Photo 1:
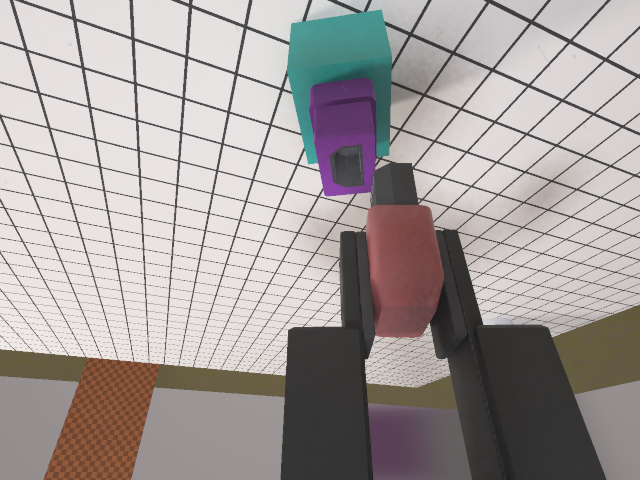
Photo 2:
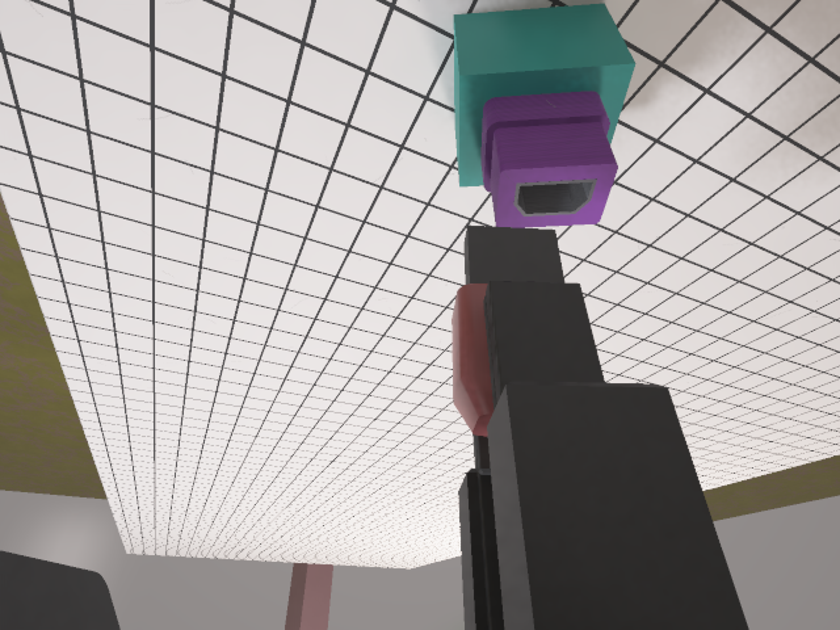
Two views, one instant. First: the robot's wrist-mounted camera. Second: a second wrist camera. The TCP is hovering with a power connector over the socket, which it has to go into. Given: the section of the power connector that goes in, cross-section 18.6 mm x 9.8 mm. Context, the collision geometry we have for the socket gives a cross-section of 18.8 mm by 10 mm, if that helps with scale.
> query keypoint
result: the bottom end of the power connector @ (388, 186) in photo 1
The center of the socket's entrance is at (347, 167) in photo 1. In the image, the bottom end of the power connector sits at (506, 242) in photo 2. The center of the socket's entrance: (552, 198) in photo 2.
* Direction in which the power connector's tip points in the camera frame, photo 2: [0.02, -0.84, 0.54]
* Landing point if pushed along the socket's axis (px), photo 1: (379, 128)
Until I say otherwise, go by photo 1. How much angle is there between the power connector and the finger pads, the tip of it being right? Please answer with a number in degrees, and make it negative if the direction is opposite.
+2
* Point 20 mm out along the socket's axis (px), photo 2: (566, 254)
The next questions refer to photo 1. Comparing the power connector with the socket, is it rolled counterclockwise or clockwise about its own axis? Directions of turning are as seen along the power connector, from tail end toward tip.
Clockwise
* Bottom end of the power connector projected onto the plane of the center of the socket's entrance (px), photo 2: (495, 165)
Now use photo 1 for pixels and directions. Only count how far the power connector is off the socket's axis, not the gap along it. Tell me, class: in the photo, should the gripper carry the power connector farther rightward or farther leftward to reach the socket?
It should carry it farther leftward.
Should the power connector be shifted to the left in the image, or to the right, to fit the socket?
It should be shifted to the left.
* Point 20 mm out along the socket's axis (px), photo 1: (349, 209)
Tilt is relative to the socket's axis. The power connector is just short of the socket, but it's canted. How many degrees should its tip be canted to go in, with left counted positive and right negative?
+2°
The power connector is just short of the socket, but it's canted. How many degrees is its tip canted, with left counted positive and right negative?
-2°
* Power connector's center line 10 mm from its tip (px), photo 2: (510, 278)
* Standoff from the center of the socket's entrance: 26 mm
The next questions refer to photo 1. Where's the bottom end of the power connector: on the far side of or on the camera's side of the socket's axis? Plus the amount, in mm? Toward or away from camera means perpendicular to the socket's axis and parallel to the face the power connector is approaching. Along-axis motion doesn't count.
16 mm to the camera's side
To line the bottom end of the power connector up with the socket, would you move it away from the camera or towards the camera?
Away
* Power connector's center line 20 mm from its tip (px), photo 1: (394, 243)
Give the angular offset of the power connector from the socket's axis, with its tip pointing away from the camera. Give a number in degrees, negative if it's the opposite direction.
+2
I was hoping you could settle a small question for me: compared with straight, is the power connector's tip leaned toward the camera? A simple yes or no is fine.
No
